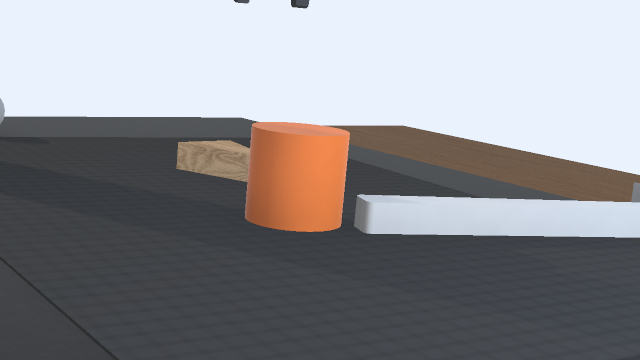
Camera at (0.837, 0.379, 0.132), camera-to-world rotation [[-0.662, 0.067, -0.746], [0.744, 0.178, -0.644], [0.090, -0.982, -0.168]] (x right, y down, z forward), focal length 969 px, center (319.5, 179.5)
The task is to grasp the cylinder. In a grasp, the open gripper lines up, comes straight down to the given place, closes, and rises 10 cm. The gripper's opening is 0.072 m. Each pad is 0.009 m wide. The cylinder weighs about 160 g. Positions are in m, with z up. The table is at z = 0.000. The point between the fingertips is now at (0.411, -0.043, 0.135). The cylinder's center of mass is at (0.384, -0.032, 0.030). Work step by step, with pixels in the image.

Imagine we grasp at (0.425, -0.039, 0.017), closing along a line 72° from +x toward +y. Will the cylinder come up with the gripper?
Open fingertips: (217, 186) and (267, 210)
Their height above the table: 0.017 m
Way in: clear.
Between the pads: nothing. They close 0.005 m to the side of it.
Answer: No.
